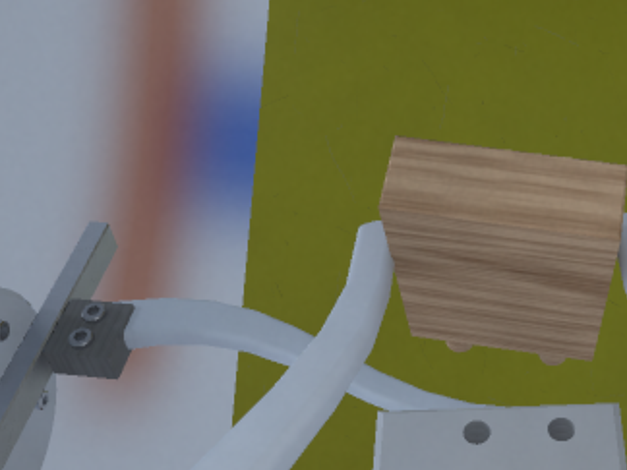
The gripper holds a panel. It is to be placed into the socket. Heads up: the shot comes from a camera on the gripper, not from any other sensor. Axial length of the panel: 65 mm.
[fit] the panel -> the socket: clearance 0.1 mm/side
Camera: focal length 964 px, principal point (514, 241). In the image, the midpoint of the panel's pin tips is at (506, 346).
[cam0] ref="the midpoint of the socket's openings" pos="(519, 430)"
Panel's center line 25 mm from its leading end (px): (506, 297)
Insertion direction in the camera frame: [0.02, 0.68, 0.73]
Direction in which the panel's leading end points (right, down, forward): [0.00, 0.44, 0.90]
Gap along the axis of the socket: 29 mm
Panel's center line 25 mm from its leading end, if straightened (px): (503, 262)
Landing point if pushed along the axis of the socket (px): (509, 424)
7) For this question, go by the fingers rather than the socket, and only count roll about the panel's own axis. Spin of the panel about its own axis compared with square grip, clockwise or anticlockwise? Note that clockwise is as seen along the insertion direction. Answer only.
Clockwise
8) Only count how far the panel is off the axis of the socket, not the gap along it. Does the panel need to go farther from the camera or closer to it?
Closer to the camera, by 2 mm.
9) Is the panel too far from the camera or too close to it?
Too far from the camera, by 2 mm.
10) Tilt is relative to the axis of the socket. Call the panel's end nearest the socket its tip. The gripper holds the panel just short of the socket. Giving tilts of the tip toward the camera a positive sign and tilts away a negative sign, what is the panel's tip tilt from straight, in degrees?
-16.9°
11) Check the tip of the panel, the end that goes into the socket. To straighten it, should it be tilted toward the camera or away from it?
Toward the camera
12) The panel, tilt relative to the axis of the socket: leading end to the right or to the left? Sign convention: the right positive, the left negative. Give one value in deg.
-0.7
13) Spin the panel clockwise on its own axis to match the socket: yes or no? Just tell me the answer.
No
